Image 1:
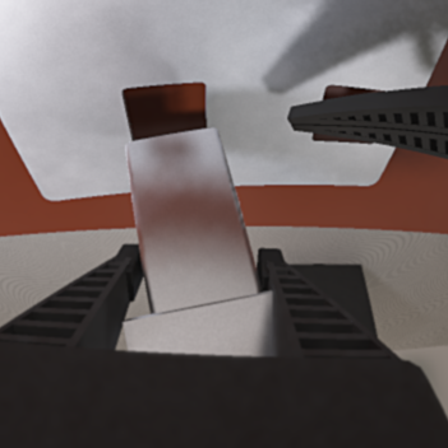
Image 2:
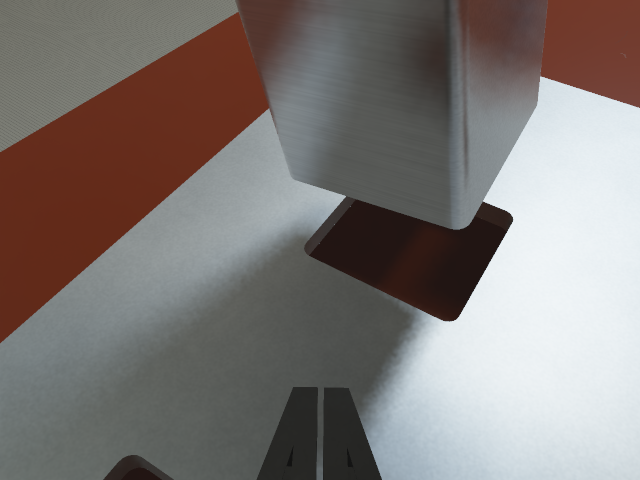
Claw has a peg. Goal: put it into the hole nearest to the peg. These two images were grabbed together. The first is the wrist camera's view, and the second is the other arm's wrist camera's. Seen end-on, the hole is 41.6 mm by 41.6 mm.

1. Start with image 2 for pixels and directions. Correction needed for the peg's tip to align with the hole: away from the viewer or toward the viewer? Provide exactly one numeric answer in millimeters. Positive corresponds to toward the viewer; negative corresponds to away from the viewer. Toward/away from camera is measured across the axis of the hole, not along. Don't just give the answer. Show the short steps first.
Image 2: leading end at (413, 140), hole at (411, 232)
Image 1: leading end at (174, 159), hole at (166, 116)
Let g be the gap along the axis, d the offset away from image 2's camera, and s the offset to the right in image 2
s ≈ -3.2 mm
In image 2 it looks 19.8 mm out along the axis: 0.69 g + 0.73 d + 0.01 s = 19.8
In image 1 it looks 3.5 mm across the axis (right is positive): -0.91 d - 0.41 s = 3.5
Solving: g = 31.3 mm, d = -2.4 mm
Final answer: -2.4
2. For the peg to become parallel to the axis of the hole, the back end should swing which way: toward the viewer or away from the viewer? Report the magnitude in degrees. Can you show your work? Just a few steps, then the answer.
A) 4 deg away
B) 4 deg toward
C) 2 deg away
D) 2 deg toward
If it were straight, the peg would be seen about 52° from end-on
It's seen about 48° from end-on
Its back end leans 52 - 48 = 4° toward the viewer, so its leading end points away from the viewer
Final answer: A
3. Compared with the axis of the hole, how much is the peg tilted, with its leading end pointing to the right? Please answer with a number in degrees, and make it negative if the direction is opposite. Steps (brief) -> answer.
Leading end at (413, 140)
30 mm back along its center line: (401, 15)
If it were straight, that would be at (435, 9)
The difference has a component of 31.9 px to the left
At about 5.57 px/mm, that's 31.9 / 5.57 = 5.7 mm
Its back end leans asin(5.7 / 30) = 11° that way, so its leading end points to the right
Final answer: 11
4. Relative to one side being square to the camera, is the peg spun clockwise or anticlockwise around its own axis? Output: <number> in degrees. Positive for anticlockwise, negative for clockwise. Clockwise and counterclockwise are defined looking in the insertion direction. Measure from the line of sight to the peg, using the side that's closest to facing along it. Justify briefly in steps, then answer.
Across its leading end, its midline runs from (336, 121) to (501, 162)
Square to the camera, that would run from (324, 151) to (507, 129)
So it's rolled about 30° clockwise
Final answer: -30
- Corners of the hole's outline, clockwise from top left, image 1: (120, 88), (206, 81), (207, 141), (133, 147)
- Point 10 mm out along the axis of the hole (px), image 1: (166, 128)
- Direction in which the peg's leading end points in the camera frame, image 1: [-0.20, -0.95, 0.22]
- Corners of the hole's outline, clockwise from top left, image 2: (378, 159), (516, 215), (453, 326), (299, 251)
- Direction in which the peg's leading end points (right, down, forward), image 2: [0.19, 0.63, 0.76]
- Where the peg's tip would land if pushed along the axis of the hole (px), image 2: (397, 237)
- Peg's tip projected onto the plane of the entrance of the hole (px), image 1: (173, 118)
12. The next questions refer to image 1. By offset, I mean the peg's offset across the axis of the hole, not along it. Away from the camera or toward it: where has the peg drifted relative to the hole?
Away from it
